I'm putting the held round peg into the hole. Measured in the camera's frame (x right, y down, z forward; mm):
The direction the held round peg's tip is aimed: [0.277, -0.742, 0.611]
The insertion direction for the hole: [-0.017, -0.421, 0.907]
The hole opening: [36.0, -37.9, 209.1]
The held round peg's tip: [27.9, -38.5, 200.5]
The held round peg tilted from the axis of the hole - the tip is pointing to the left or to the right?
right
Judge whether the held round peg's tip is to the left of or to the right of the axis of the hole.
left
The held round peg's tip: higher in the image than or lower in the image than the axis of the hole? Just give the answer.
higher
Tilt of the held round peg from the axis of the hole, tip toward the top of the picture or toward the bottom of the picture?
up
